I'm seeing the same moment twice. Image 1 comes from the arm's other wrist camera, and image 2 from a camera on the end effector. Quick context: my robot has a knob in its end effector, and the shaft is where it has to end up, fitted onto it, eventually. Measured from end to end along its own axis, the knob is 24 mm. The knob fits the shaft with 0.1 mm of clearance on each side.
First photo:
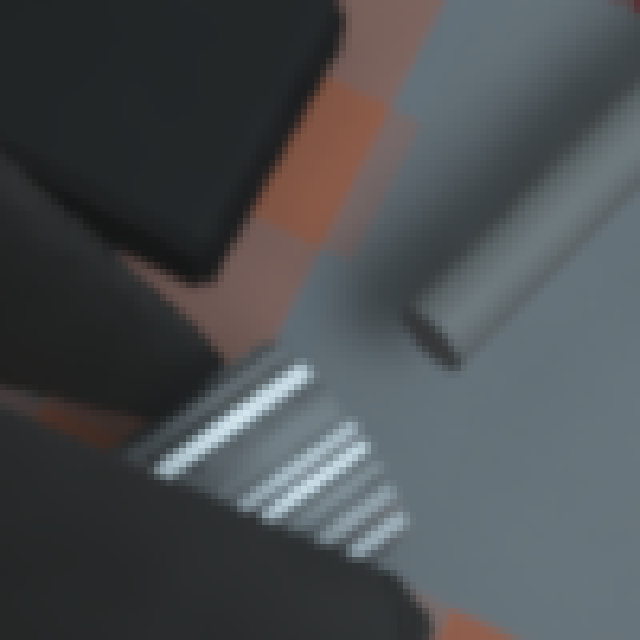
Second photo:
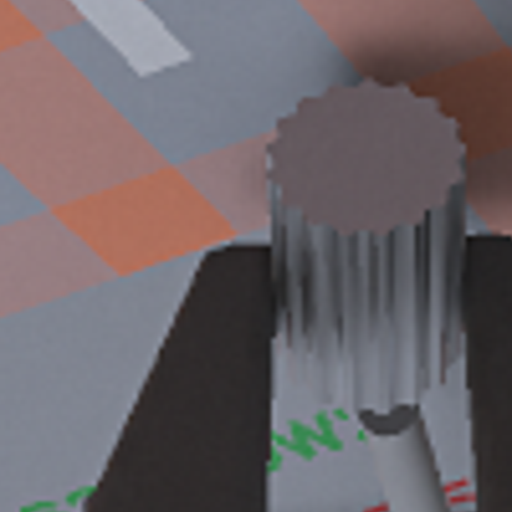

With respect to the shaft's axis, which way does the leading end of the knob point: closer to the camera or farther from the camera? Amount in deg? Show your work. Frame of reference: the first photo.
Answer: Leading end at (334, 442)
10 mm back along its center line: (212, 530)
If it were straight, that would be at (229, 546)
The difference has a component of 2.3 px farther from the camera
At about 3.46 px/mm, that's 2.3 / 3.46 = 0.7 mm
Its back end leans asin(0.7 / 10) = 4° that way, so its leading end points closer to the camera
So: 4° closer
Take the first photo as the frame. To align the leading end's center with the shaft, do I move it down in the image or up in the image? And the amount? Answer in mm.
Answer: 0.3 mm up
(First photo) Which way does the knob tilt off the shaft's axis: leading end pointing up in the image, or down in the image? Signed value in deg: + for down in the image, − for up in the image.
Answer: 9
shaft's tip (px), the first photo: (430, 339)
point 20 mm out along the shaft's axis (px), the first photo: (222, 547)
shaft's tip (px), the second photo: (388, 409)
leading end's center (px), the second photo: (369, 337)
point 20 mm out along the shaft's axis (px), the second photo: (348, 280)
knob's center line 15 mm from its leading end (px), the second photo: (367, 227)
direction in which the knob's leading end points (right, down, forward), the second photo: [-0.06, 0.73, 0.69]
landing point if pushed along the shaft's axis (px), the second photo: (387, 395)
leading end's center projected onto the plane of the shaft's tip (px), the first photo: (428, 348)
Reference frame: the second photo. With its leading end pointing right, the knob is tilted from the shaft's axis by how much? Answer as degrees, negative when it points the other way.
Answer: -9
